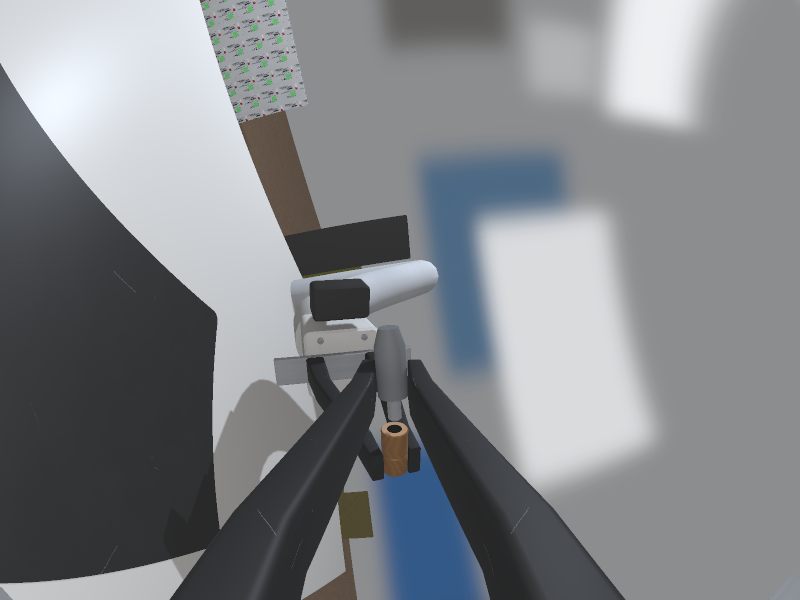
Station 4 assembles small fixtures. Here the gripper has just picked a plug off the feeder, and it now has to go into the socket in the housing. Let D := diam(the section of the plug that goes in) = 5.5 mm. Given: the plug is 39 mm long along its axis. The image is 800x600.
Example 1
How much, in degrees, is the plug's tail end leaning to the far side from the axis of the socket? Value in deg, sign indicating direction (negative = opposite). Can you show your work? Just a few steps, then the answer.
If it were straight, the plug would be seen about 56° from end-on
It's seen about 61° from end-on
Its tail end leans 61 - 56 = 5° to the far side, so its leading end points to the near side
Final answer: +5
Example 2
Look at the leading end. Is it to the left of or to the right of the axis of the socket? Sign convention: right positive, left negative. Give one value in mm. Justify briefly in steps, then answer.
Leading end at (395, 419), socket at (394, 428)
Gap along the axis ≈ 5.9 mm
Pushed straight in, it lands at (395, 430)
Its miss has a component of 0.7 px right
Scale that way ≈ 2.41 px/mm
Offset = 0.7 / 2.41 = 0.3 mm
Final answer: +0.3
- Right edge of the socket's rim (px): (401, 428)
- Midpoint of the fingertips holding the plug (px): (391, 377)
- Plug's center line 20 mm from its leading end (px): (391, 374)
